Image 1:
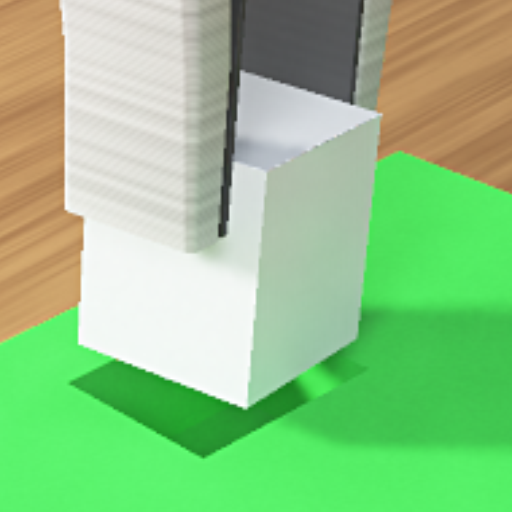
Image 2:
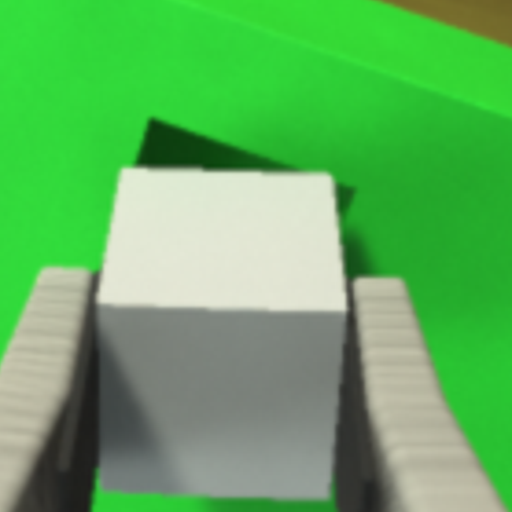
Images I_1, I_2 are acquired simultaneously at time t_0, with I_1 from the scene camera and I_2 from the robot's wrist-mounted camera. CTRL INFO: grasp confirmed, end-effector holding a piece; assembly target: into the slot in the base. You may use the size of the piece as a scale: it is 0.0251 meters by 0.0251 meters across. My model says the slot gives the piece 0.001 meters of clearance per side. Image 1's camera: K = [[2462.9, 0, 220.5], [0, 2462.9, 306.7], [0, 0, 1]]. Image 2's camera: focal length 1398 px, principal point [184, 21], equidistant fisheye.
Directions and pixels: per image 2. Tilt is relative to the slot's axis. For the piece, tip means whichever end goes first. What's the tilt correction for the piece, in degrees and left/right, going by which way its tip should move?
10° right

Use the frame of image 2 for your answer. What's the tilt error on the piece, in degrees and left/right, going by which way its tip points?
10° left

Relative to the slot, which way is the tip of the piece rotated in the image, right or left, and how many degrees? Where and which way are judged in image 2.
Left, 10 degrees

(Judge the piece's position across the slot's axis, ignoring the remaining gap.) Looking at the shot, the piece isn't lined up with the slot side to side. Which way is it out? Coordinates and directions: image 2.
Right

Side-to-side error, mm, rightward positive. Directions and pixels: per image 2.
1.1 mm

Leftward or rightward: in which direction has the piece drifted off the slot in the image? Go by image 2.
Rightward

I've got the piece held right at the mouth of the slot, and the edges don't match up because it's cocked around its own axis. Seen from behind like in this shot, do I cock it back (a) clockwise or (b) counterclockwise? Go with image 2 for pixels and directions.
a

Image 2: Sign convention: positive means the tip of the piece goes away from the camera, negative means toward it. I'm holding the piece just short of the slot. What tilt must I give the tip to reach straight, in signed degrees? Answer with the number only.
4

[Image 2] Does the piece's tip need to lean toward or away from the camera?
It needs to lean away from the camera.

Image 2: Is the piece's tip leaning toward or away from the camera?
It's leaning toward the camera.
